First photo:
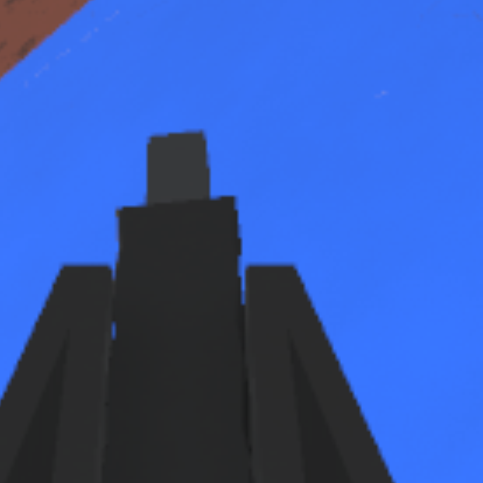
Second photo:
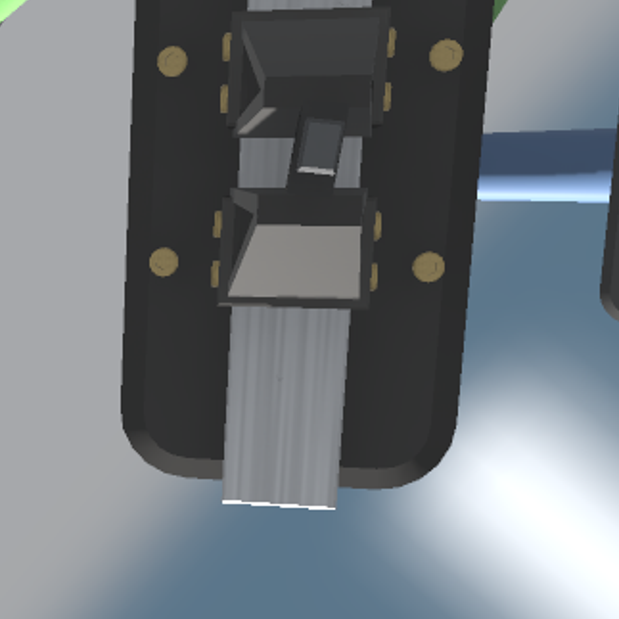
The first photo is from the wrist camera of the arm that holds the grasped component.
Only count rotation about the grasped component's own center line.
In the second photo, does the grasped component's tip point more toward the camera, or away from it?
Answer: toward
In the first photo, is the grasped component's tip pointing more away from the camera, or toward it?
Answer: away
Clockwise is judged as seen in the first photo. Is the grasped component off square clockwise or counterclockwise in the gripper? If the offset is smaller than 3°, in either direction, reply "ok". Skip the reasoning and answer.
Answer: counterclockwise
